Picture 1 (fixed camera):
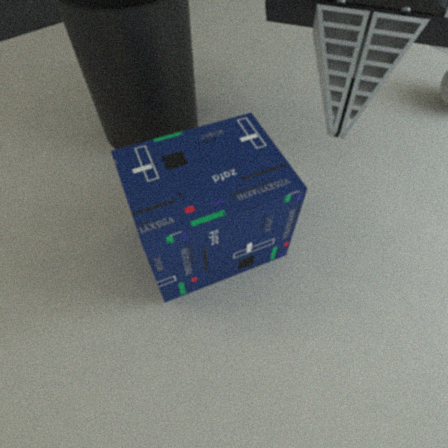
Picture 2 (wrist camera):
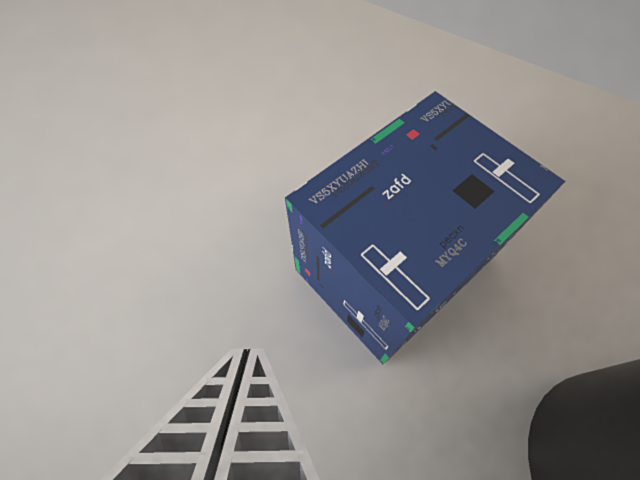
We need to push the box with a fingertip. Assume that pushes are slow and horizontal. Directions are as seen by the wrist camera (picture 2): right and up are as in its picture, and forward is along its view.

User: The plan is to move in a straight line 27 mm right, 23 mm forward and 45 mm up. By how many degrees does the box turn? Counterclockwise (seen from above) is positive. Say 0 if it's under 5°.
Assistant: -11

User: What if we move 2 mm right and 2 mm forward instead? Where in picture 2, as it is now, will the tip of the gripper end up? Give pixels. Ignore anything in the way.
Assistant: (255, 360)

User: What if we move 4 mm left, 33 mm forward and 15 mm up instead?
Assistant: (255, 297)
